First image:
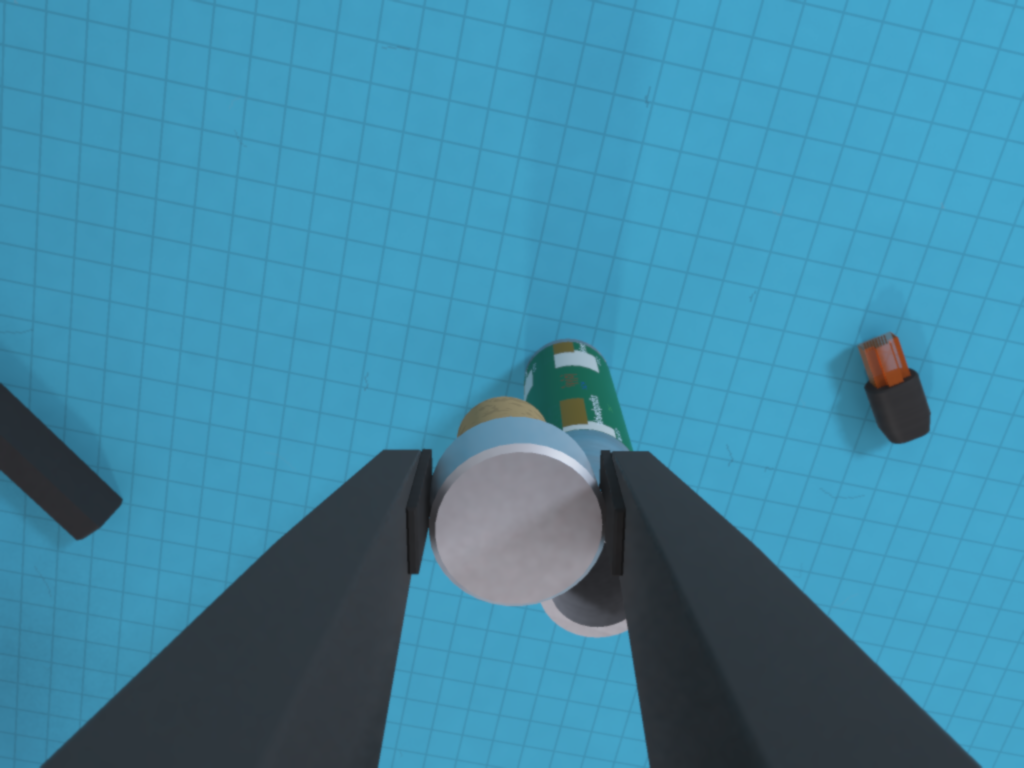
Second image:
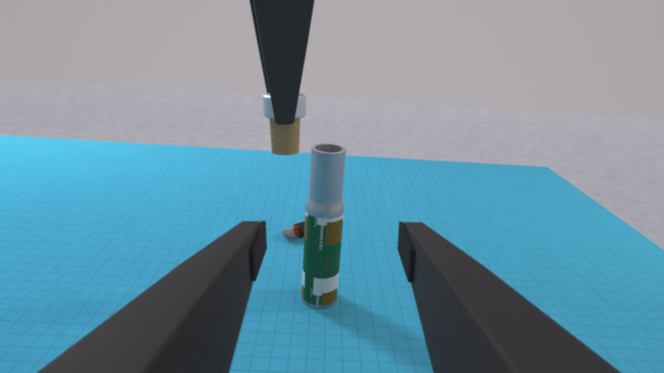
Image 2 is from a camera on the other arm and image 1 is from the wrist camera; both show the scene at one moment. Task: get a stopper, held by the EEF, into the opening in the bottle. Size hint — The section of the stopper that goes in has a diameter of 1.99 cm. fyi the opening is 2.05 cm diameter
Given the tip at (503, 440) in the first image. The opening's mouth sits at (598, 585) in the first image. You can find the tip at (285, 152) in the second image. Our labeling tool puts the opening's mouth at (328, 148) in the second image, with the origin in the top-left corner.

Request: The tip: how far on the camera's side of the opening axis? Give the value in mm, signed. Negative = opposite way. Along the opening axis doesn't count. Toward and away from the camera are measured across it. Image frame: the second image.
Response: 26

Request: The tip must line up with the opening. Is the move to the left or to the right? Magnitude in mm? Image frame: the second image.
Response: right, 30 mm

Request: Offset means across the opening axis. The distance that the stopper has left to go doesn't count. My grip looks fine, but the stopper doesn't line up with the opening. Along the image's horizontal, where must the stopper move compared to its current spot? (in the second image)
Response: To the right of it.

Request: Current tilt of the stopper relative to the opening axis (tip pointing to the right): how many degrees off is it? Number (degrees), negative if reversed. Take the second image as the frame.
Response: 2.5

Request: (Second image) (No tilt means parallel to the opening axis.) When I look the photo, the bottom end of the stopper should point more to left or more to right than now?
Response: left

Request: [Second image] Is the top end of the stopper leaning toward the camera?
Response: No

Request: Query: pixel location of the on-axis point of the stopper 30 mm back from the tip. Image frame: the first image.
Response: (515, 507)

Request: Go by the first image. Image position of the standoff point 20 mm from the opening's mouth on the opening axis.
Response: (607, 642)

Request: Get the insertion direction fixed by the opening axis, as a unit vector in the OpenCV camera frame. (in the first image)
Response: [0.00, -0.32, 0.95]

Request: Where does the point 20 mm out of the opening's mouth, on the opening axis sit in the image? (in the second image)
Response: (330, 121)

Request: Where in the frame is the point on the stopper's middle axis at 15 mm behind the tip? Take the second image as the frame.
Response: (285, 129)

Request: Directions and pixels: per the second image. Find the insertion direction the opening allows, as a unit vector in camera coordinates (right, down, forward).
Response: [-0.06, 0.93, 0.37]

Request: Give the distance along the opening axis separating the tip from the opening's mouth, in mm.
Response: 4 mm

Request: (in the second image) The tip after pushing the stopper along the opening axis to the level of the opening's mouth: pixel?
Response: (285, 157)

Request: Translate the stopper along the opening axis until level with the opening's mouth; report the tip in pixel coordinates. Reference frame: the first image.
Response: (503, 433)

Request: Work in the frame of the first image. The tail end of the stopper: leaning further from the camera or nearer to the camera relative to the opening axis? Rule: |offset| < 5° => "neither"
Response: neither
